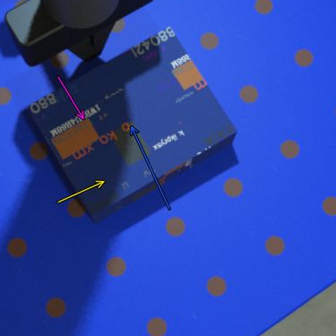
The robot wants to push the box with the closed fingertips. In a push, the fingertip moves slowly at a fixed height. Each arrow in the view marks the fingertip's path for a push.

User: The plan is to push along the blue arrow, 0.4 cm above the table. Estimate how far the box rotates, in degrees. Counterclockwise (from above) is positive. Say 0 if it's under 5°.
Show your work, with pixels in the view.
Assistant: The push goes from (169, 209) to (131, 126).
In the view, it goes mostly up.
The center of mass is at (132, 125). Projected to the push's height, it's at (132, 130).
The push's line passes through the center of mass.
Pushing up, through the center of mass, slides it with almost no turn.
Answer: 0
